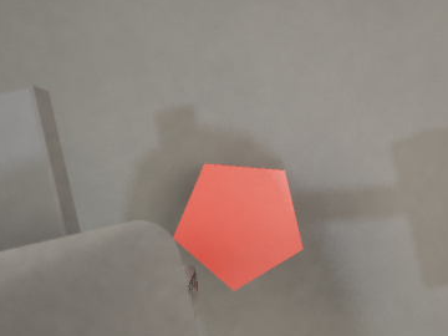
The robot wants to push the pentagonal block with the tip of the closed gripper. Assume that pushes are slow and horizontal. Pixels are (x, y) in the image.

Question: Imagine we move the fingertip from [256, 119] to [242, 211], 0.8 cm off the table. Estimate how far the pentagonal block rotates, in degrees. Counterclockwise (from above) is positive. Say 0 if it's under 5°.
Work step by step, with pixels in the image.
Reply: In the image, it goes mostly down.
The center of mass is at [241, 215]. Projected to the push's height, it's at [242, 211].
The push's line passes through the center of mass.
Pushing down, through the center of mass, slides it with almost no turn.
Answer: 0
